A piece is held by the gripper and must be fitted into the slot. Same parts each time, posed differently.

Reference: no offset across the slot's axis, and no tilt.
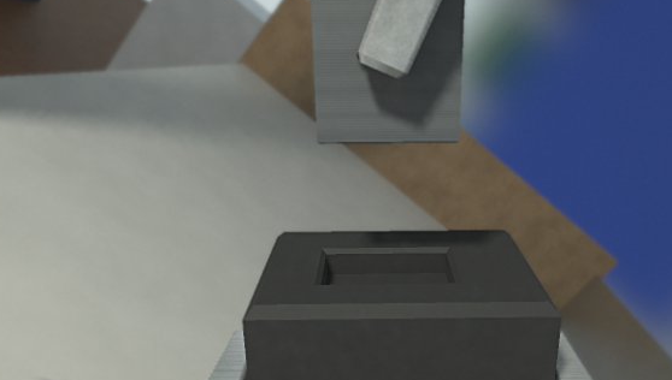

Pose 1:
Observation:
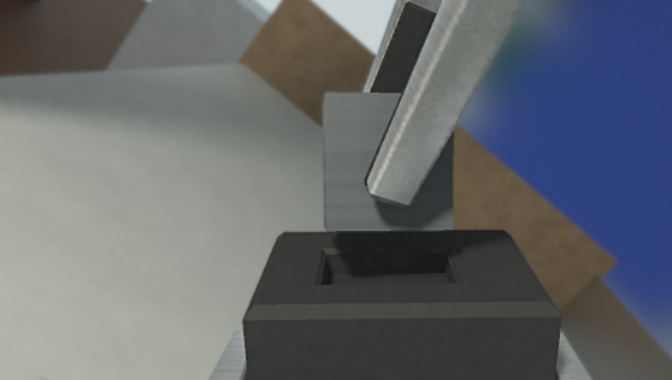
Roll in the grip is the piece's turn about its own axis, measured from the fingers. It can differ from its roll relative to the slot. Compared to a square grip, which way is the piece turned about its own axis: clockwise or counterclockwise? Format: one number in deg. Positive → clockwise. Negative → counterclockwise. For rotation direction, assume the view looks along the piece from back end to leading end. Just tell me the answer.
1
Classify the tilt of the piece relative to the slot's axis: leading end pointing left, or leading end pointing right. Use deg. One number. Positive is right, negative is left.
0
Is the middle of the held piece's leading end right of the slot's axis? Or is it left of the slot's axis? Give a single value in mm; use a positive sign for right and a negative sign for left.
0
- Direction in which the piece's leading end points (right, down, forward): [0.00, 0.99, 0.11]

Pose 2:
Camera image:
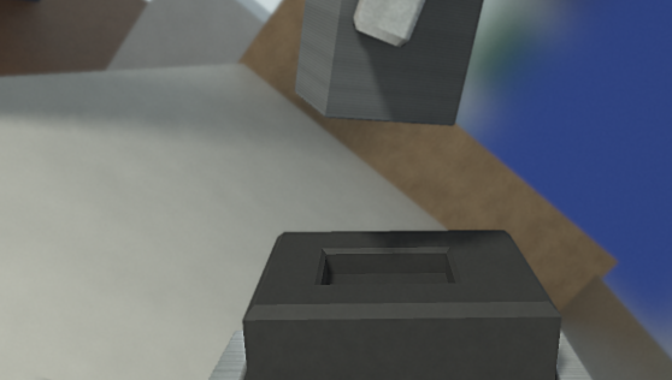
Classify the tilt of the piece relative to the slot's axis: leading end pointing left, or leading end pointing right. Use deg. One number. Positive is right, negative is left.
-10
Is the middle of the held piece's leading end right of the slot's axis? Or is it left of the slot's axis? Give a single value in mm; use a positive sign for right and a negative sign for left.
-2
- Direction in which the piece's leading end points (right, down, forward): [-0.17, 0.89, 0.43]

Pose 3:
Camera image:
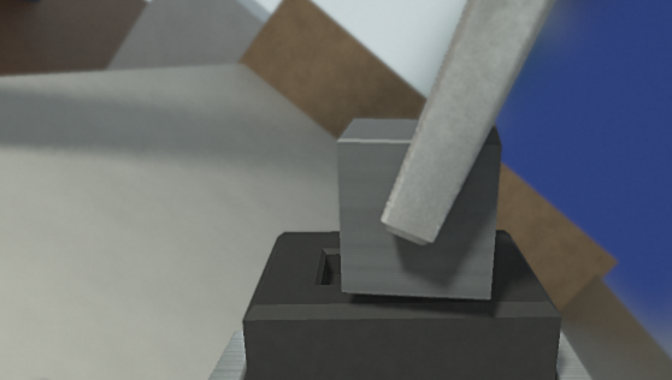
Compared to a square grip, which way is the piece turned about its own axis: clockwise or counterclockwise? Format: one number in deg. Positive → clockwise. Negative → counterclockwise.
0
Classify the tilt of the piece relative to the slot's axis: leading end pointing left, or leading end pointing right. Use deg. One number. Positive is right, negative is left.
0
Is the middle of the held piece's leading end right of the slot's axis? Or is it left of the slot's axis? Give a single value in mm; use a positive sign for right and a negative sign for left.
6
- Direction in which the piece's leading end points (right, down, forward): [0.01, 0.91, 0.41]

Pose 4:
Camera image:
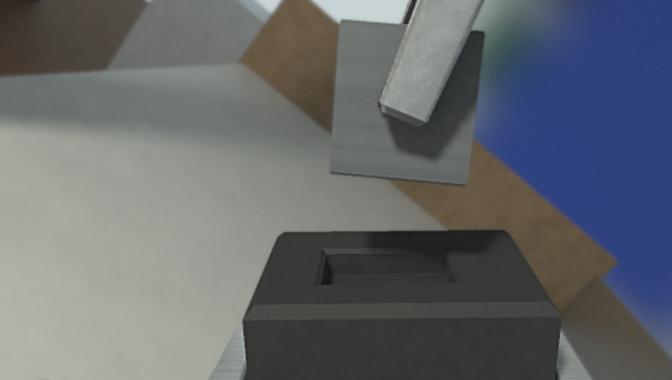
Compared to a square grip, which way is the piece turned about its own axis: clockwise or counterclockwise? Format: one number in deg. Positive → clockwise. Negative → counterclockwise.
4
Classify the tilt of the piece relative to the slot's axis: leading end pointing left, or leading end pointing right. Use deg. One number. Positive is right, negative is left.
-5
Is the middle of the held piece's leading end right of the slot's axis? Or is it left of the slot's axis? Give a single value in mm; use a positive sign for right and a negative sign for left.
2
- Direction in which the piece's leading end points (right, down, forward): [-0.09, 0.97, 0.23]

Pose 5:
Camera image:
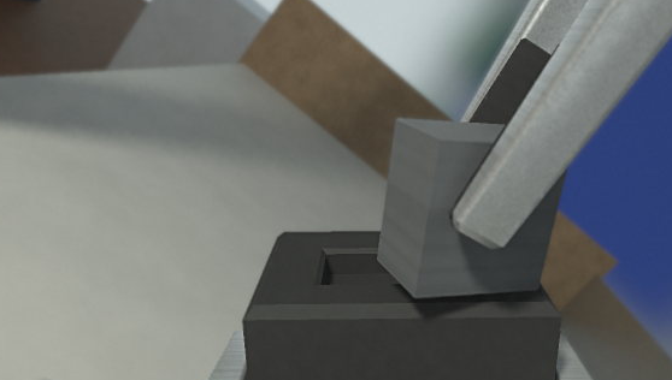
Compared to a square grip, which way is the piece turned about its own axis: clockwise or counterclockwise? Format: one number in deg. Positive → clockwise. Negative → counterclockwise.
-22
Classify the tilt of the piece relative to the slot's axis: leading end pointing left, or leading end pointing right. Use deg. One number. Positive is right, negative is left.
-7
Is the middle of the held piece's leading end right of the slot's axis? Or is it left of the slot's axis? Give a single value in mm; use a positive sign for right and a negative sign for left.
13
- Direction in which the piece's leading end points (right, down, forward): [-0.12, 0.93, 0.36]

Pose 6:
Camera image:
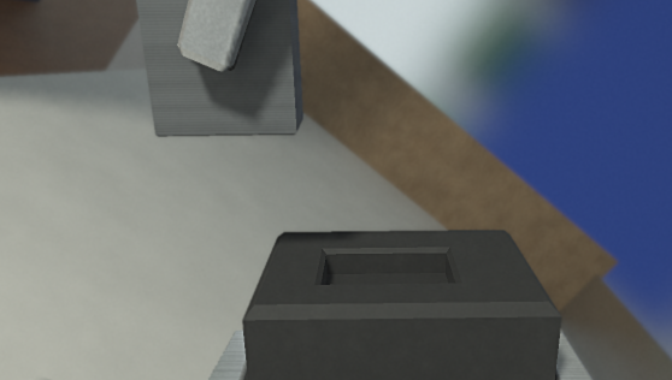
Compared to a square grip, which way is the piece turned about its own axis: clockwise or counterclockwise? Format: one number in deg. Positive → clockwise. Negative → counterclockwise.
0
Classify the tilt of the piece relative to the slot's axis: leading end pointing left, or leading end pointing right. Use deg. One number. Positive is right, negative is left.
0
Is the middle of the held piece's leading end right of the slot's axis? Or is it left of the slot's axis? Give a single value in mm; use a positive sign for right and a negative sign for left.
-28
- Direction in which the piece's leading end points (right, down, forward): [0.01, 0.93, 0.37]

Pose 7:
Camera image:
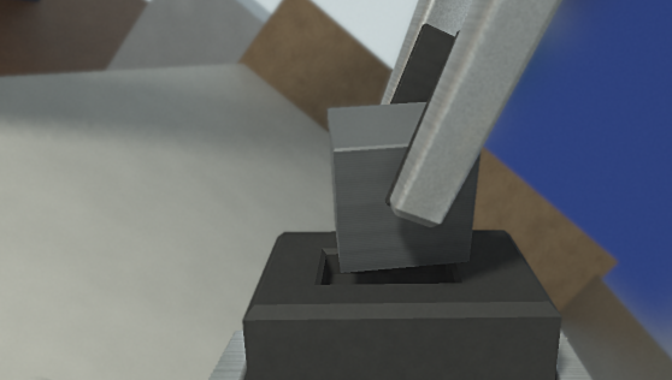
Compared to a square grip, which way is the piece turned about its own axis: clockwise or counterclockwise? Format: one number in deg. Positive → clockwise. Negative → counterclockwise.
4
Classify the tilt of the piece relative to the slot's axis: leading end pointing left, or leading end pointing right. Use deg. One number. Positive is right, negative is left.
0
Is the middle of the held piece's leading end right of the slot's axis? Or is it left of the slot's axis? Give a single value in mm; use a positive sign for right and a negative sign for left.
2
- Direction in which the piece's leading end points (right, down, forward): [0.01, 0.78, 0.62]
